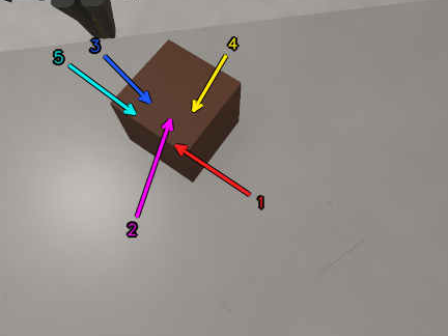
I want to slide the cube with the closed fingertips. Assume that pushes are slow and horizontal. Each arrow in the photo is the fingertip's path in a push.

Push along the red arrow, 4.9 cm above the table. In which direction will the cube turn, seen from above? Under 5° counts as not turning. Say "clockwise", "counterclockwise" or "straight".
clockwise

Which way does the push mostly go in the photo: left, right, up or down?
left

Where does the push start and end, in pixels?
From (248, 194) to (176, 146)
